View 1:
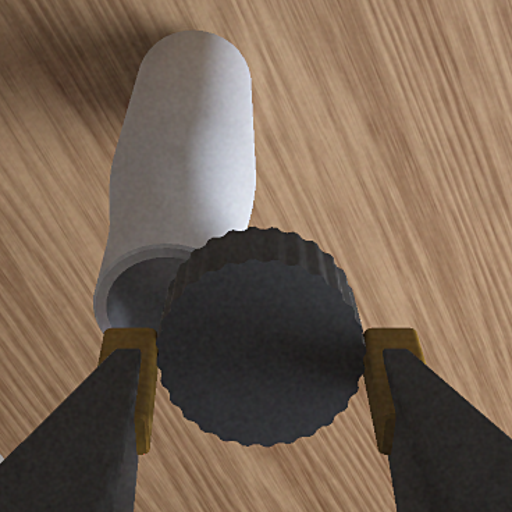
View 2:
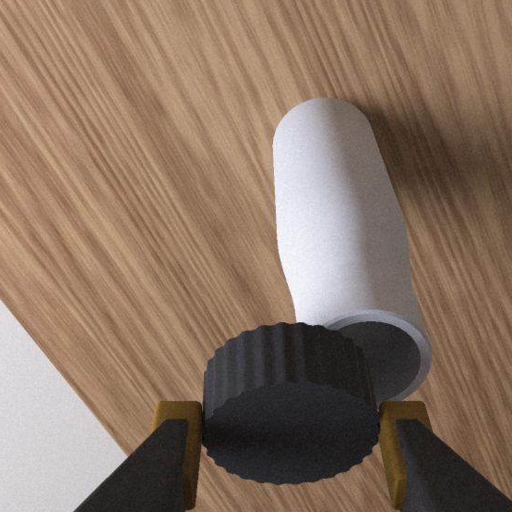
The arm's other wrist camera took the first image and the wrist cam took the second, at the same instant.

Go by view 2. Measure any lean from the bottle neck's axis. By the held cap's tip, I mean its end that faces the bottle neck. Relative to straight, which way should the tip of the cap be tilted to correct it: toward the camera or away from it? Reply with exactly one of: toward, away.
away
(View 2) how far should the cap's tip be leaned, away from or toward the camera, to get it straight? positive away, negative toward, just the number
+10°
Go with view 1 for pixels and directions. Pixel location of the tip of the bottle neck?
[168, 309]
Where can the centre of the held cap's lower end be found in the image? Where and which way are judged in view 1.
[259, 315]
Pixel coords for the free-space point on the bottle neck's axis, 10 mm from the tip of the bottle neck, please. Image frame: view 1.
[164, 342]
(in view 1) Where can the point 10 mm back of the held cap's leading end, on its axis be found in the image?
[260, 342]
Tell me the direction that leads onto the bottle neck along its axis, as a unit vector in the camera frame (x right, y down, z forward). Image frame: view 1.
[0.01, -0.43, 0.90]
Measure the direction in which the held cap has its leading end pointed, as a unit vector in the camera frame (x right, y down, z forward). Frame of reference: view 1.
[0.03, -0.28, 0.96]
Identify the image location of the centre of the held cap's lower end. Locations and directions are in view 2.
[287, 378]
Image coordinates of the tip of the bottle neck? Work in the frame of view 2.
[366, 364]
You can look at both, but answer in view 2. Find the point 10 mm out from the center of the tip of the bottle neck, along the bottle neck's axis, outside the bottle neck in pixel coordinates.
[372, 396]
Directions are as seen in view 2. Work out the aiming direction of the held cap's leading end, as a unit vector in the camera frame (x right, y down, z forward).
[-0.03, -0.66, 0.75]
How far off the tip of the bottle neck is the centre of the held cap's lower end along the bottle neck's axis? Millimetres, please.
3.3 mm
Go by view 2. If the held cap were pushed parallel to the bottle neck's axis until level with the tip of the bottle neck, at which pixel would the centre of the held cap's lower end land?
[286, 368]
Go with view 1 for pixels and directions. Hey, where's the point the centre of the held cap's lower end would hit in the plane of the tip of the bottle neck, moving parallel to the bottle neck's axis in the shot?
[259, 305]
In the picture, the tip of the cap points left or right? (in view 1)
right
